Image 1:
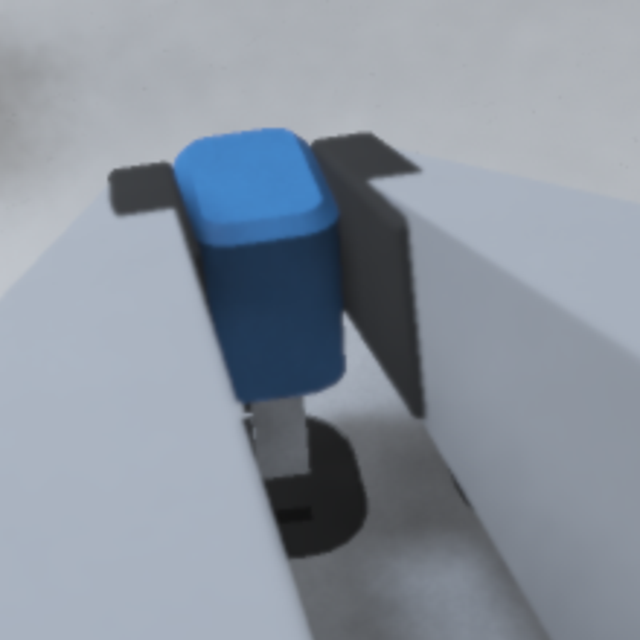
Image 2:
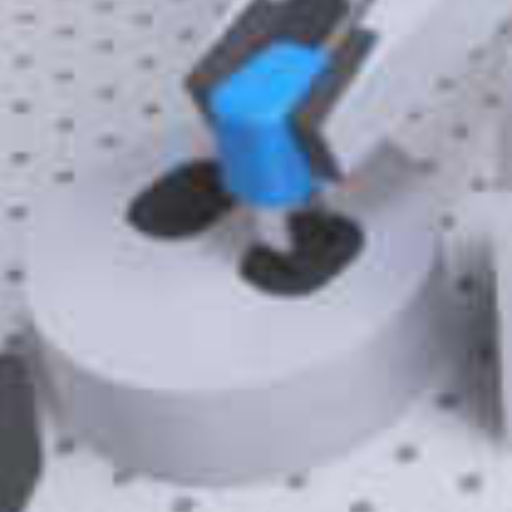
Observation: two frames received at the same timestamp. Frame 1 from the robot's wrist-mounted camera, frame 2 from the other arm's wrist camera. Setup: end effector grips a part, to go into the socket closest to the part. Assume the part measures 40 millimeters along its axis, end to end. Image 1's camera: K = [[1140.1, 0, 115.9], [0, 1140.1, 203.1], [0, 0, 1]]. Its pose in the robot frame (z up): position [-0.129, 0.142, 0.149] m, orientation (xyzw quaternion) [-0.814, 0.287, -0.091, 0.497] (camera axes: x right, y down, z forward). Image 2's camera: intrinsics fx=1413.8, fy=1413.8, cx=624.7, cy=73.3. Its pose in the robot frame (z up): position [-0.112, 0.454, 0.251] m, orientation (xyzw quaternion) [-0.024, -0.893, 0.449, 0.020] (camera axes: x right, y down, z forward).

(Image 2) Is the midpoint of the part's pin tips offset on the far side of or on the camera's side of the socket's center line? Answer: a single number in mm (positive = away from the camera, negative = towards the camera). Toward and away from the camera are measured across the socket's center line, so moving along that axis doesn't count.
0
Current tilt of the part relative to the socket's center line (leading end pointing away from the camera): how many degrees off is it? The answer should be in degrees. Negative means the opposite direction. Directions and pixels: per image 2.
0.0
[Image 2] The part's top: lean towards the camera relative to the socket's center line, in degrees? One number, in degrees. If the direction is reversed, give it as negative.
0.0
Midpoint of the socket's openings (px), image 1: [278, 481]
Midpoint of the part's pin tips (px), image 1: [274, 440]
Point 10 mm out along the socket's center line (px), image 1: [272, 423]
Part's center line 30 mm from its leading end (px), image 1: [256, 245]
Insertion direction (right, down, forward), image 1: [0.14, 0.86, 0.49]
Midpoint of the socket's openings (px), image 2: [302, 251]
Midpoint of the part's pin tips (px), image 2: [297, 229]
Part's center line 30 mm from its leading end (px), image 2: [278, 116]
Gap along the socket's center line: 7 mm
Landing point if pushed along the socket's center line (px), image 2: [301, 252]
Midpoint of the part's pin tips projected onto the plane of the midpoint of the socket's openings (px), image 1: [278, 479]
